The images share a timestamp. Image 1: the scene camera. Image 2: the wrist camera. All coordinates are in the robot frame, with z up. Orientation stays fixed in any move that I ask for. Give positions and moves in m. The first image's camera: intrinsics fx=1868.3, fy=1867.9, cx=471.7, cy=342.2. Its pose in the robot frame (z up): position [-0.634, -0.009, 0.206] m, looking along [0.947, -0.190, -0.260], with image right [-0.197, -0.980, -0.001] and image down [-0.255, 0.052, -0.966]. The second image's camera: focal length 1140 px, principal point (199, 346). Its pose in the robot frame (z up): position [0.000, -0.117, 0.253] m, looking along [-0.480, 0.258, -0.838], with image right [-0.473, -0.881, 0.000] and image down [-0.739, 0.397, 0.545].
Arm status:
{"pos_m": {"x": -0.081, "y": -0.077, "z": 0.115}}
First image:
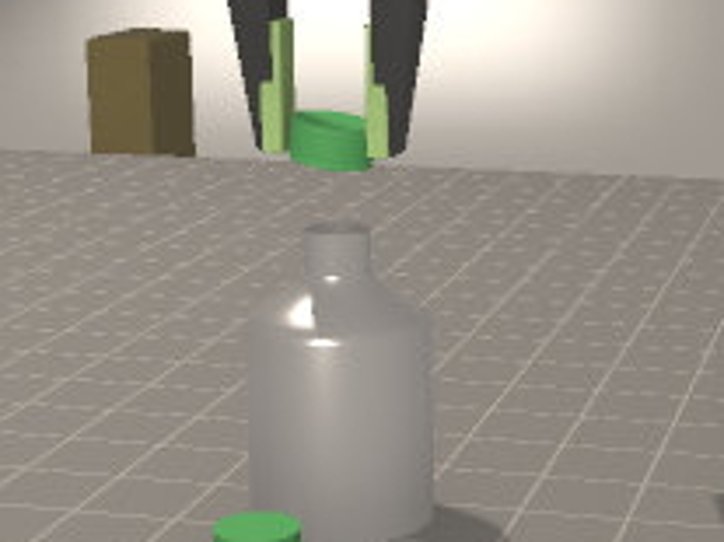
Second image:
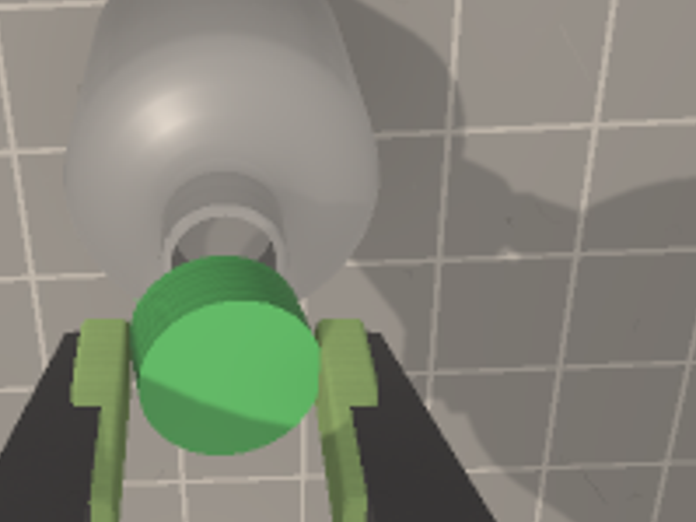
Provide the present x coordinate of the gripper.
-0.081

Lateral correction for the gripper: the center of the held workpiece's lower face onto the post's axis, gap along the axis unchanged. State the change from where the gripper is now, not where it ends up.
{"x": -0.001, "y": -0.001, "z": 0.000}
